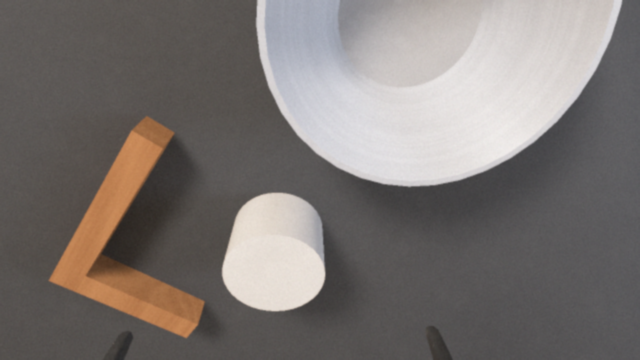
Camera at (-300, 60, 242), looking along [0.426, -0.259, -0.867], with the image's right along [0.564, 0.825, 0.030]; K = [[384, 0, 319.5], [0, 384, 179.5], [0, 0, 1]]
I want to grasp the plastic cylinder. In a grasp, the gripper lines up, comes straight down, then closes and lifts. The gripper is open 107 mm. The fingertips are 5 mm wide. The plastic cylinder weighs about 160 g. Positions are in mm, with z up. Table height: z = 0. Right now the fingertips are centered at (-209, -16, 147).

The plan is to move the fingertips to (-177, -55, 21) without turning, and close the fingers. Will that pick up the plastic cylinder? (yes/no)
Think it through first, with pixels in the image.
Open fingertips: (199, 229) and (349, 228)
Their height above the table: 21 mm
Way in: clear.
The fingers overlap it by 29 mm from their tips.
Width at the pads: 61 mm
Once gripped, the pads press on it about 25° from head-on.
Weight: about 160 g
Center of mass: (276, 250), 17 mm horizontally from the middle of where it's gripped
The pads can hold that.
Answer: yes
